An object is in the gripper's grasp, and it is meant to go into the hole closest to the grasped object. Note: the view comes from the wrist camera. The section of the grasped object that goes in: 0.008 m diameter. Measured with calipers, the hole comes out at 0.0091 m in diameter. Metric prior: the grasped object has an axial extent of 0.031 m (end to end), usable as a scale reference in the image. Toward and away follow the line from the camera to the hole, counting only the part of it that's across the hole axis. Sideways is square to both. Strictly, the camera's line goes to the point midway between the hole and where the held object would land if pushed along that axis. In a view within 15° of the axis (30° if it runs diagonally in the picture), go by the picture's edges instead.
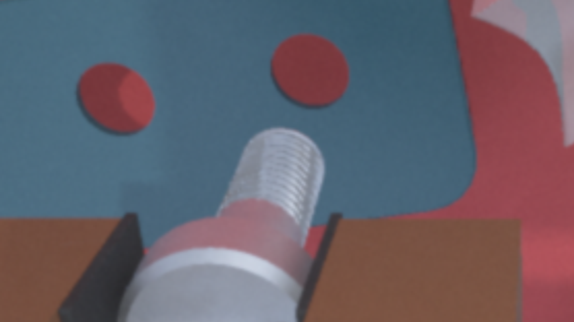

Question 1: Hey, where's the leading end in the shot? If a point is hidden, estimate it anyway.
[284, 164]

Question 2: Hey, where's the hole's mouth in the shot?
[309, 72]

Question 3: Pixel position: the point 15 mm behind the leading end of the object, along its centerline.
[257, 238]

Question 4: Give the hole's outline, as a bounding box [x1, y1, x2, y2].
[270, 33, 349, 109]

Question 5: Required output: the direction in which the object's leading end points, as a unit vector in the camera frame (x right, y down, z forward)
[-0.03, -0.50, 0.86]

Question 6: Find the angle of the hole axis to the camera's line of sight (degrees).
22.7

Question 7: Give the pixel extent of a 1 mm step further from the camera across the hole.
8.1

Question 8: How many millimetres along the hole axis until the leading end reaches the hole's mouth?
25.3 mm

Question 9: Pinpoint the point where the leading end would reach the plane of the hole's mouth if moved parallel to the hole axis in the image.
[327, 74]

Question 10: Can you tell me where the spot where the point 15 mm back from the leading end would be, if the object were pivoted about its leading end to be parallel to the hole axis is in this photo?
[249, 236]

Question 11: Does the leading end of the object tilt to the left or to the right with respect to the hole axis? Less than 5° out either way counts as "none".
none
